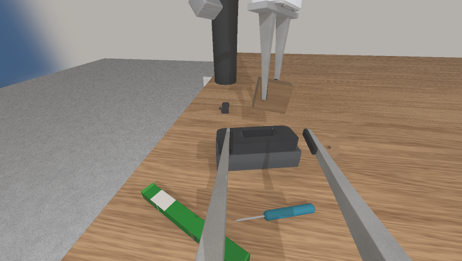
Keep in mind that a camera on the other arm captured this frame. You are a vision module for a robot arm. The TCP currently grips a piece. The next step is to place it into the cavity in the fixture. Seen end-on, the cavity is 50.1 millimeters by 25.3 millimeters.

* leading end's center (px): (268, 108)
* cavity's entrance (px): (258, 132)
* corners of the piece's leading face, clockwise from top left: (252, 102), (281, 107), (284, 113), (252, 108)
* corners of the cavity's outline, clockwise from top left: (241, 129), (272, 127), (277, 135), (243, 136)
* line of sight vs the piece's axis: 69.3°
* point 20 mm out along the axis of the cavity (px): (259, 119)
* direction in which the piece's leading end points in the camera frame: [-0.16, 0.85, 0.51]
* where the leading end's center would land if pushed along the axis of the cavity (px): (266, 127)
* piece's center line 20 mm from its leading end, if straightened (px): (268, 95)
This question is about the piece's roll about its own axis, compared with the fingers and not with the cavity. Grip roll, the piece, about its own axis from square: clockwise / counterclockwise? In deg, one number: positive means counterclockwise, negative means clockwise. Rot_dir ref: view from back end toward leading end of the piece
+31.7
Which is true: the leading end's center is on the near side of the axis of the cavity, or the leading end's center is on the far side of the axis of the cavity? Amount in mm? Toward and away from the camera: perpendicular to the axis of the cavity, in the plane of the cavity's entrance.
Unclear from this view: somewhere between 15.0 mm to the far side and 30.0 mm to the far side. A closer look or another angle would help.
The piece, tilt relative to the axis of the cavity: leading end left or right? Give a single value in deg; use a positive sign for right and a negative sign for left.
-10.9
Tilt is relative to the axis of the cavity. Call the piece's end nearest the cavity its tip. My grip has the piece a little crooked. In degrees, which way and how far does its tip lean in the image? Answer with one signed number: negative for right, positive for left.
10.9°
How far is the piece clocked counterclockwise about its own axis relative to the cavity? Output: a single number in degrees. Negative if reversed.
-8.2
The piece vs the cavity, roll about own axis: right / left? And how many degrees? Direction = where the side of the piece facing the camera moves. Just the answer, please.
8.2° left
